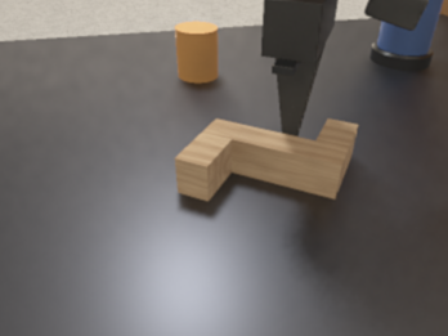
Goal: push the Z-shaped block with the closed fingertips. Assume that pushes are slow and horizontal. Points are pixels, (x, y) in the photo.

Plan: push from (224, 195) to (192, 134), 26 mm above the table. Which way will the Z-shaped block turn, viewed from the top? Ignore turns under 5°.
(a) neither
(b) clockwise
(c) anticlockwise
b
